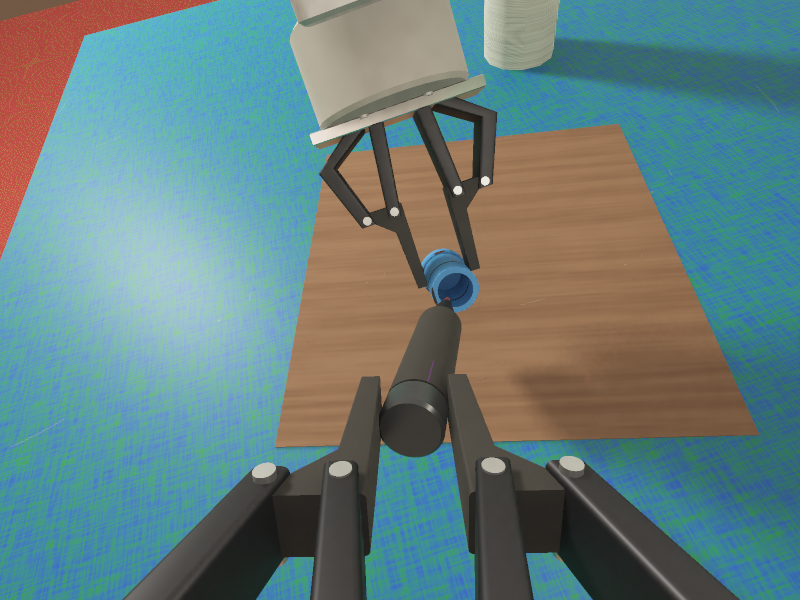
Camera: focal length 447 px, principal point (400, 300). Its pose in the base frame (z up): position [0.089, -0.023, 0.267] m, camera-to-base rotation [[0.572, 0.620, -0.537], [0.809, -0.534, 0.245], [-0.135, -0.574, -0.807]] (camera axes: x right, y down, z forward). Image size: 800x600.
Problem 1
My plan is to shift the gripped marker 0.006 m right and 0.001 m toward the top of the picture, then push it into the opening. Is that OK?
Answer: No. Tilt the gripped marker's rear end 15.3 deg right, pivoting on its leading end. Then make that move, and guide it straight in.

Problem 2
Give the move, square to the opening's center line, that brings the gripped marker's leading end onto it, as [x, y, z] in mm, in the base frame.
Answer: [2.8, 5.6, -0.3]

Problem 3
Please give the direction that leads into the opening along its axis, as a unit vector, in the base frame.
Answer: [-0.75, 0.34, -0.57]

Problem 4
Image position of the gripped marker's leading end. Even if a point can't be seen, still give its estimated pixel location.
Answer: (447, 298)

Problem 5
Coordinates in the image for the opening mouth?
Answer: (455, 290)

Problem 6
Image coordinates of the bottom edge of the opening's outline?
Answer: (454, 307)

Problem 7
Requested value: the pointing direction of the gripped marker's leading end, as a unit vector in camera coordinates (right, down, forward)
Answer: [0.19, -0.31, 0.93]

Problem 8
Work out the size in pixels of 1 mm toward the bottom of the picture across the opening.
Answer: 1.8
